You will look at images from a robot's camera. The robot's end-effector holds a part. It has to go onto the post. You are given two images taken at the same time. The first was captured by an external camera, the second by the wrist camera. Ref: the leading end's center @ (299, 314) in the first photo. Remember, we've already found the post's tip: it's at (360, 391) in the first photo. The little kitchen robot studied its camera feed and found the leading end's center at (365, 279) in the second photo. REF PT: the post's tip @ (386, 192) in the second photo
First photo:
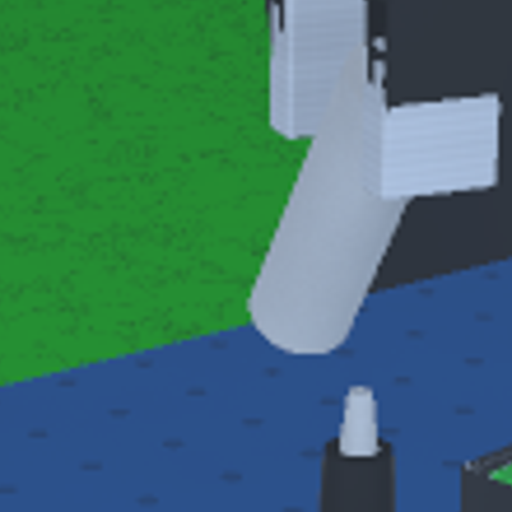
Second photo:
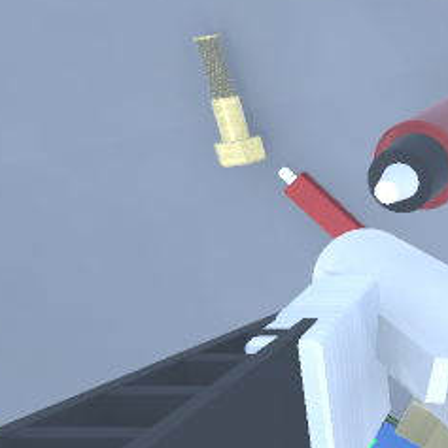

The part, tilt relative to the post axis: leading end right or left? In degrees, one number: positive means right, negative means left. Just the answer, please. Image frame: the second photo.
-33
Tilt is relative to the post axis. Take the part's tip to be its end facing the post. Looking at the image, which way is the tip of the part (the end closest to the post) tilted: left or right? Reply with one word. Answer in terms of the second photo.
left
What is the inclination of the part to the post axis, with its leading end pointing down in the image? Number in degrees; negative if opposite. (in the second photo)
1
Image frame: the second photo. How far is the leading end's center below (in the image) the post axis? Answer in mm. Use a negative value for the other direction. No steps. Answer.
11.4
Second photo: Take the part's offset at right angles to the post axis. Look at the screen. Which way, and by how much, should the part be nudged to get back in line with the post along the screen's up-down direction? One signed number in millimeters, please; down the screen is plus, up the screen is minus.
-11.4 mm
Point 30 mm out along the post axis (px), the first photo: (365, 223)
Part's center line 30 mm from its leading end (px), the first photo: (349, 197)
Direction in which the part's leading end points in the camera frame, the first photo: [-0.22, 0.58, 0.78]
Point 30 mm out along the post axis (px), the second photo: (336, 233)
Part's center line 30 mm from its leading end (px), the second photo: (433, 328)
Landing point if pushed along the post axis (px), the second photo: (387, 255)
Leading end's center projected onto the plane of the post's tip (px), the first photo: (297, 399)
